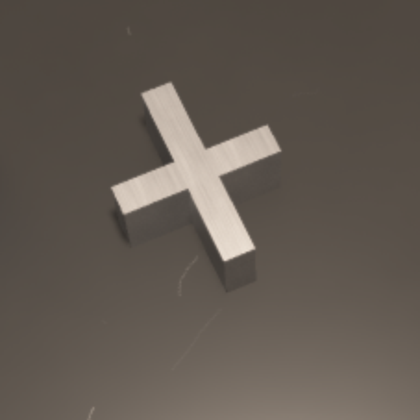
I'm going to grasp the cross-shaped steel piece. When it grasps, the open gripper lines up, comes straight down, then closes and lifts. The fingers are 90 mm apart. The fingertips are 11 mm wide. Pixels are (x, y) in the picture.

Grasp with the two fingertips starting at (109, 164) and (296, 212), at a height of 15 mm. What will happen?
It's held firmly, and lifts cleanly.
